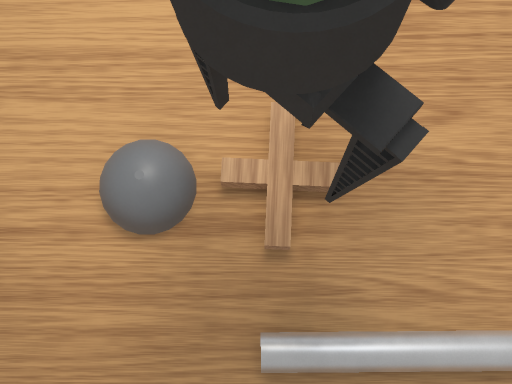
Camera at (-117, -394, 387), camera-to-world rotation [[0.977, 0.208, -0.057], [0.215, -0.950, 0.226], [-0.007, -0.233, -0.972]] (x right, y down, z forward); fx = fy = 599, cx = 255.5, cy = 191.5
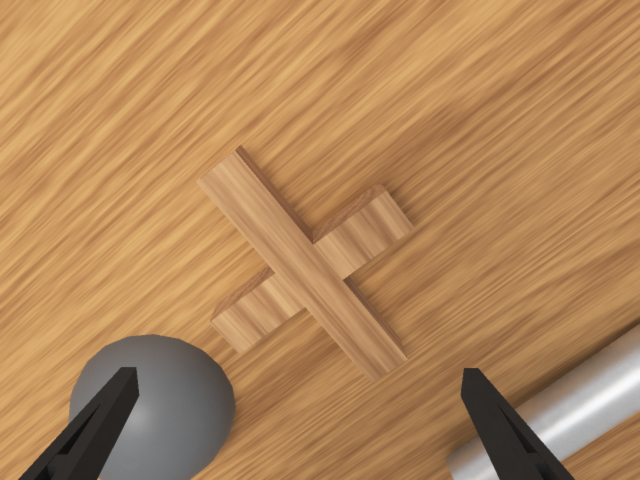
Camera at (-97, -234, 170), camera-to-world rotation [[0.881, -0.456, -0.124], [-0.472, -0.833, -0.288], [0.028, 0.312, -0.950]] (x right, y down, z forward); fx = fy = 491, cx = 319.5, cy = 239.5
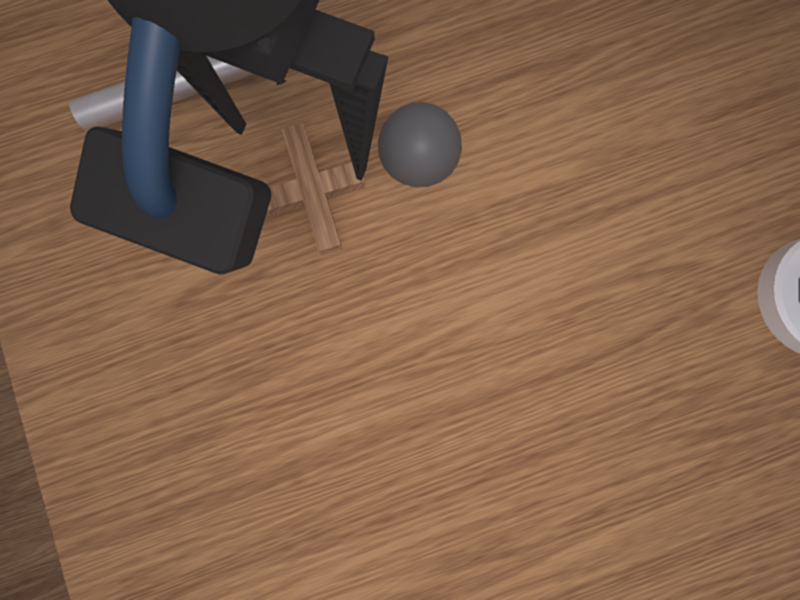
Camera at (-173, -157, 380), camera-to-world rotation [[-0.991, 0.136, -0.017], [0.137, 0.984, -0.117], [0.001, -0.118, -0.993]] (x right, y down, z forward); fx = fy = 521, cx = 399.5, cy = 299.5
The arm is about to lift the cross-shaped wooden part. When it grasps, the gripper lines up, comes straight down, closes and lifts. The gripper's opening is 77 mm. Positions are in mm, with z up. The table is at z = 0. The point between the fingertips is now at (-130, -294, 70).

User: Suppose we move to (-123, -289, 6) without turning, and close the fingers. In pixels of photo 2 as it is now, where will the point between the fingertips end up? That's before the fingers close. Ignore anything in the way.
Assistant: (314, 259)

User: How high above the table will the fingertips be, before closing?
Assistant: 6 mm

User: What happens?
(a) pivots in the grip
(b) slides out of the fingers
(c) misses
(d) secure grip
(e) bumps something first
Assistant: d
